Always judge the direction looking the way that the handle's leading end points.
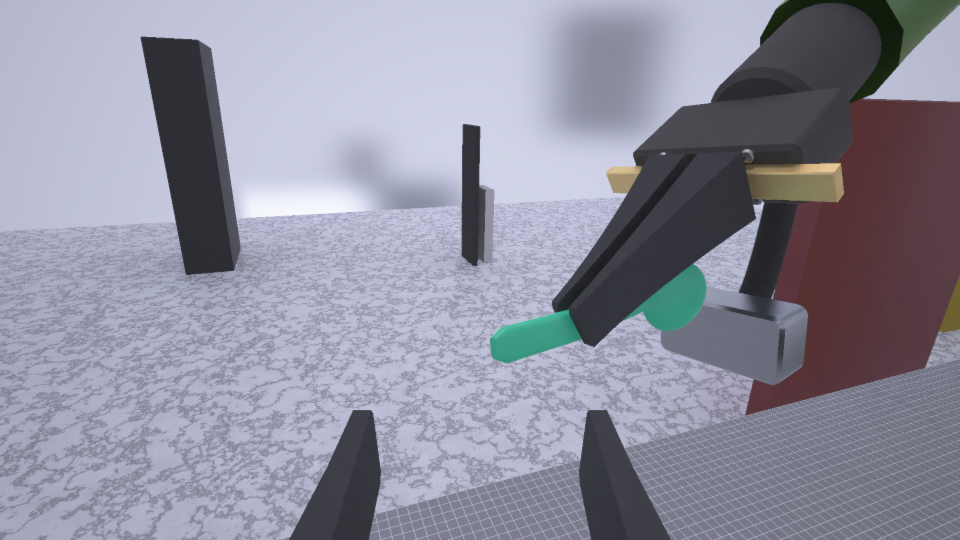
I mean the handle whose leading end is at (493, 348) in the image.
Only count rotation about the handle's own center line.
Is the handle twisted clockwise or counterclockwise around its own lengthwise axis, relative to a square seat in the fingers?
Clockwise

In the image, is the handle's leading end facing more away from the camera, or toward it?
Toward

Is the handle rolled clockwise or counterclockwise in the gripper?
Clockwise
